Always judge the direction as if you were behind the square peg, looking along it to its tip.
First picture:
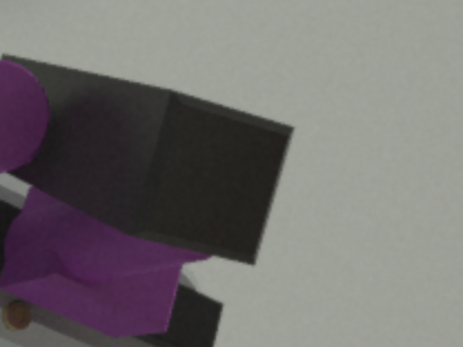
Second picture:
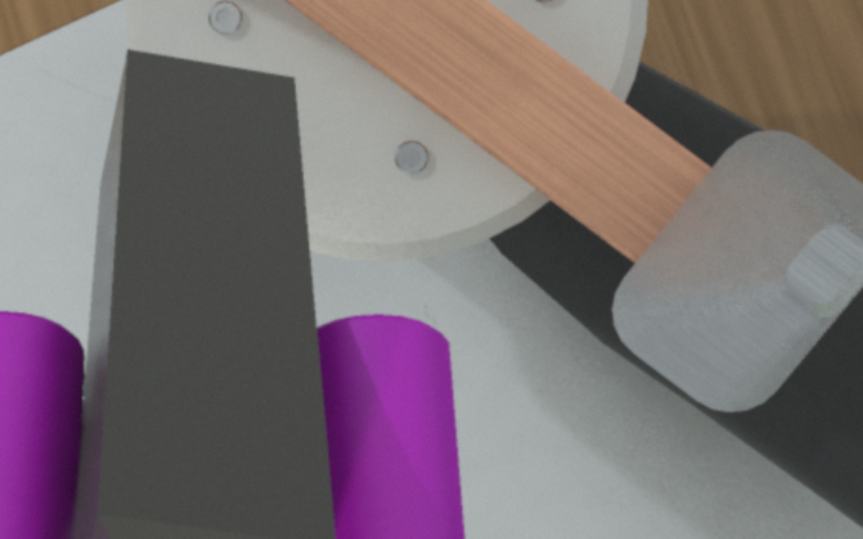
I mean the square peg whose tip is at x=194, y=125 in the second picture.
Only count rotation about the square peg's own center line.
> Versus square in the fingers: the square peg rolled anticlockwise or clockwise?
Clockwise
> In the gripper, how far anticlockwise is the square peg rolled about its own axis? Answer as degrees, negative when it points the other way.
-11
